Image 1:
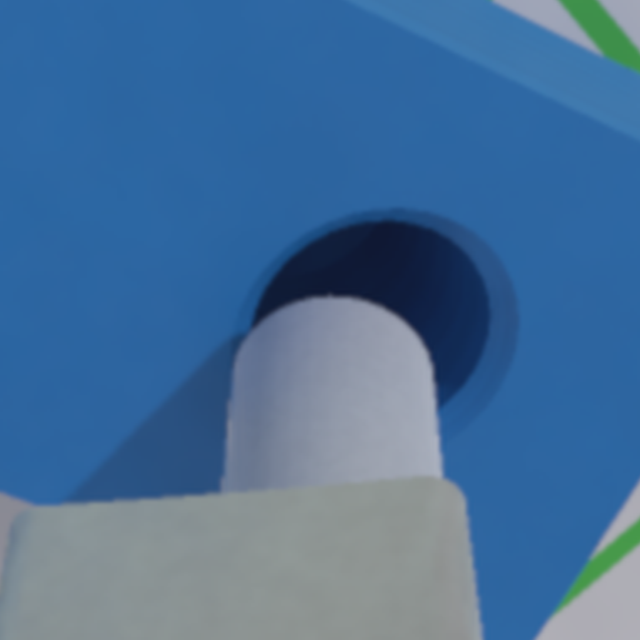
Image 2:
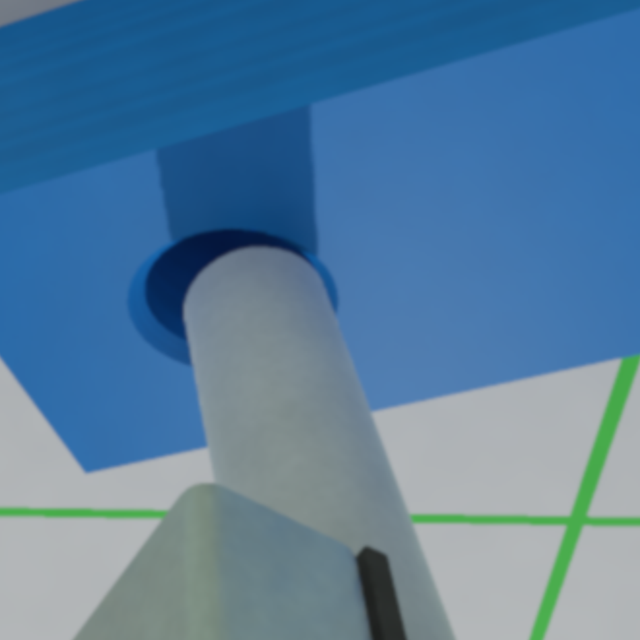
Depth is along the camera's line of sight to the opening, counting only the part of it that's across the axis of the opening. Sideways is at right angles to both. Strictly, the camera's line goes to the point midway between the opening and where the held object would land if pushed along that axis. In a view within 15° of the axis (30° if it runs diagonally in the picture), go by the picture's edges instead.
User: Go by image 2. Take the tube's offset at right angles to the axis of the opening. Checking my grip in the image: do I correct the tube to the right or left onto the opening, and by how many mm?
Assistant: Left, 1.9 mm
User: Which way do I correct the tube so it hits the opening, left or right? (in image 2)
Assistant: left
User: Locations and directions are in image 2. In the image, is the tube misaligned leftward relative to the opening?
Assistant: No
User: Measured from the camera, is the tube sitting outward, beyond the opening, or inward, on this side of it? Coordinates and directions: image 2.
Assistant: Inward
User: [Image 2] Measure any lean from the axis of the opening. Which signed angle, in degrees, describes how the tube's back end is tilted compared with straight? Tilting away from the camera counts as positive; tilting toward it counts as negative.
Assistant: -11°
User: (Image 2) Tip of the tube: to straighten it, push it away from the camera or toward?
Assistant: Toward
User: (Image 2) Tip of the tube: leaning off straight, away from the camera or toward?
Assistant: Away
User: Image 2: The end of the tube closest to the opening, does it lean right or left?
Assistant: It leans left.
